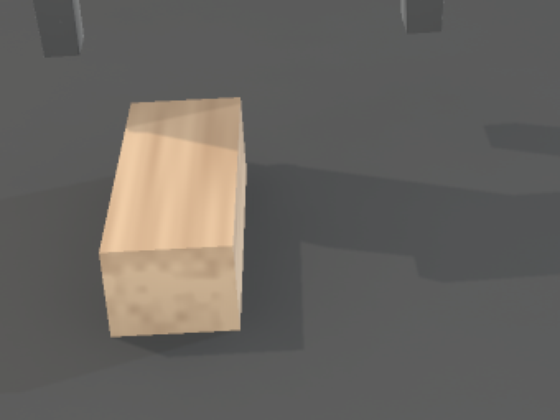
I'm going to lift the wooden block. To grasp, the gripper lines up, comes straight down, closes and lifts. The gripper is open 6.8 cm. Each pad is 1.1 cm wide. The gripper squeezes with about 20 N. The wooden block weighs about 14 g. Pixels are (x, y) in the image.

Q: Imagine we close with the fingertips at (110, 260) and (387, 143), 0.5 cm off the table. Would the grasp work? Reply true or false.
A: false
